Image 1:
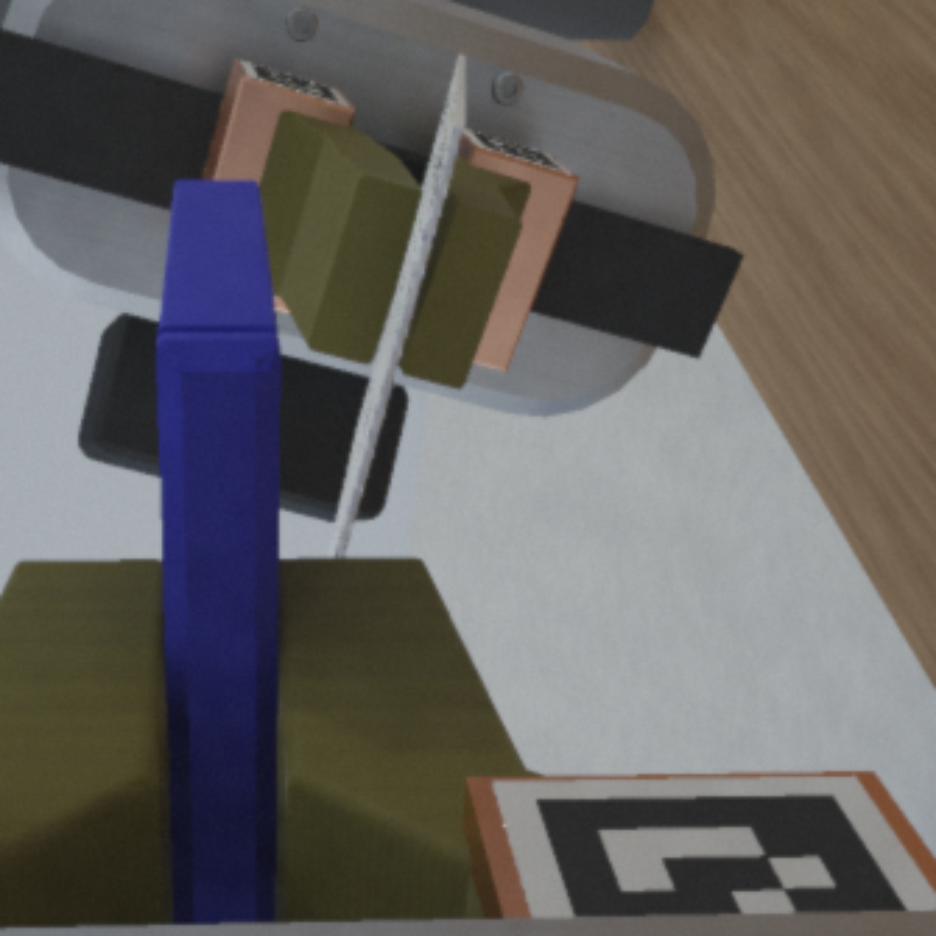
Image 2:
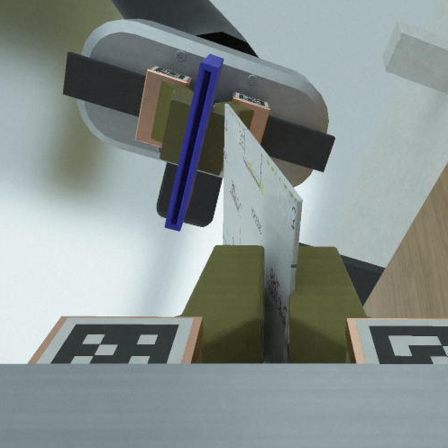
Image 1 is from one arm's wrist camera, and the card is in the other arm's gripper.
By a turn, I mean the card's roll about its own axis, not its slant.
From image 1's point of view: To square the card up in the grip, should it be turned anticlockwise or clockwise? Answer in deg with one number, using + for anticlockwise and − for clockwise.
-3

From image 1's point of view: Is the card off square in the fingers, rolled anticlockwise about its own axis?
Yes

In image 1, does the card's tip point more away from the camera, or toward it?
Toward
